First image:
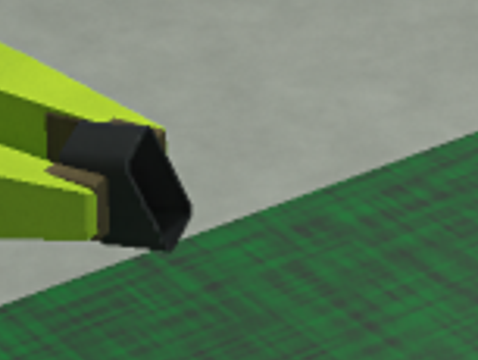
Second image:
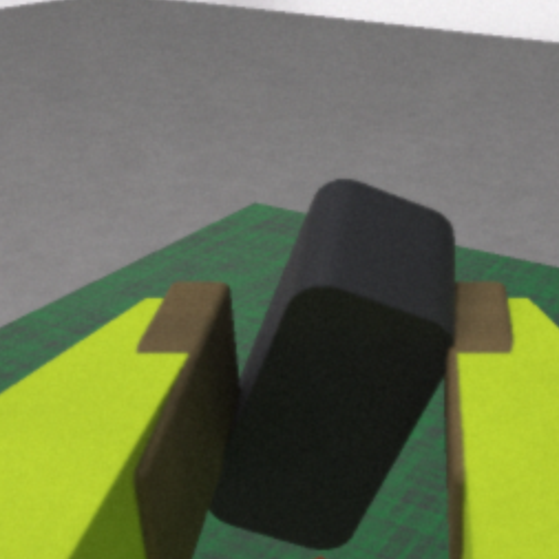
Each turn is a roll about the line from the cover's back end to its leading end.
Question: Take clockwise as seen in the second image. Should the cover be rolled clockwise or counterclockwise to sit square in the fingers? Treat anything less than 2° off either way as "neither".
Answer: counterclockwise
